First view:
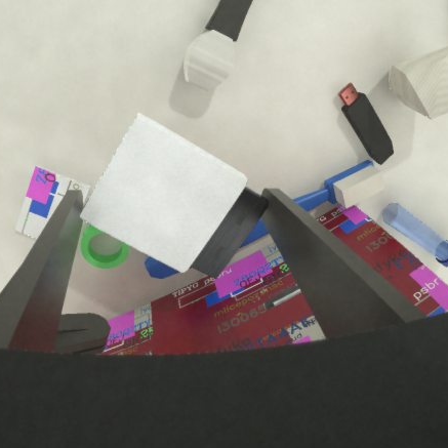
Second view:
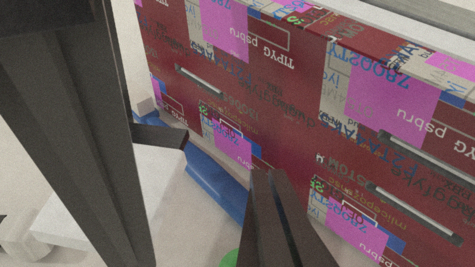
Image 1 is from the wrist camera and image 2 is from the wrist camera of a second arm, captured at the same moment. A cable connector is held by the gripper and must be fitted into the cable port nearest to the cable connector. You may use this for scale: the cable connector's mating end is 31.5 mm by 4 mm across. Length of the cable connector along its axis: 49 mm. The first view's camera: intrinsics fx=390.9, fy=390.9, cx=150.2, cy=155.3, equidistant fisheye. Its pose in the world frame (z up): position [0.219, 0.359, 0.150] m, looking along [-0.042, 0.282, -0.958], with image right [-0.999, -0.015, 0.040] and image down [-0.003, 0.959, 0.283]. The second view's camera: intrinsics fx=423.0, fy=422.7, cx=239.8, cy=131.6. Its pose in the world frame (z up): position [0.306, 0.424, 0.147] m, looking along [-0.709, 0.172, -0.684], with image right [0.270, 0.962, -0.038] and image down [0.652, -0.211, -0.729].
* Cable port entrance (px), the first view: x=302, y=286
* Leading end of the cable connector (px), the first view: x=241, y=240
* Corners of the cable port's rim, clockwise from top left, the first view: x=262, y=302, x=336, y=263, x=341, y=269, x=266, y=310
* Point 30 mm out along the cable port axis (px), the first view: x=277, y=227
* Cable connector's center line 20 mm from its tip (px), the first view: x=190, y=212
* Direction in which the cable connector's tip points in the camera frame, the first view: [0.86, 0.50, 0.12]
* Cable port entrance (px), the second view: x=198, y=81
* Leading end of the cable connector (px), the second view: x=149, y=127
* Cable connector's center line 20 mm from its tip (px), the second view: x=127, y=169
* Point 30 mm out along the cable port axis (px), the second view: x=141, y=114
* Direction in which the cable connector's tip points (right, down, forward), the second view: [0.24, -0.71, 0.66]
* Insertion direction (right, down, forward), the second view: [0.71, -0.50, 0.50]
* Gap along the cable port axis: 3.44 cm
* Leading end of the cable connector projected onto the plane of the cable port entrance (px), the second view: x=217, y=86
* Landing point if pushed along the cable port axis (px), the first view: x=275, y=308

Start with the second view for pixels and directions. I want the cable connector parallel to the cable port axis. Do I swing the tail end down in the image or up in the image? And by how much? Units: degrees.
23 degrees up

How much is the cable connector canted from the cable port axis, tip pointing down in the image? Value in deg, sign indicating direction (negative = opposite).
-23

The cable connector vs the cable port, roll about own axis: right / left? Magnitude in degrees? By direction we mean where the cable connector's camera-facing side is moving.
1 degree left

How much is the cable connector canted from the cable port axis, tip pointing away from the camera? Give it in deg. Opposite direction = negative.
21

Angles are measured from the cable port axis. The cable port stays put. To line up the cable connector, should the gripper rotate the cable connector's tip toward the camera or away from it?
Rotate the tip 21° toward the camera.

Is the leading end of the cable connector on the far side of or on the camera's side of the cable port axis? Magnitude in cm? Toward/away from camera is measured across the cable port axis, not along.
1.19 cm to the camera's side

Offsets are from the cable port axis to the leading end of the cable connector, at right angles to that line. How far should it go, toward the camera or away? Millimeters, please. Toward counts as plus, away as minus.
-11.9 mm

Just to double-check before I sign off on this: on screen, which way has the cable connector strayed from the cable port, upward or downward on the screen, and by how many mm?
Downward, 6.1 mm

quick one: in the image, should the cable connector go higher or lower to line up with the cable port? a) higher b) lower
a

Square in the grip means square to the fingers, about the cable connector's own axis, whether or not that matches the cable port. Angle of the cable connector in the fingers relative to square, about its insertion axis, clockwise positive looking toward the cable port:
+3°

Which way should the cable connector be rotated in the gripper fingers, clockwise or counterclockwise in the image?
Counterclockwise
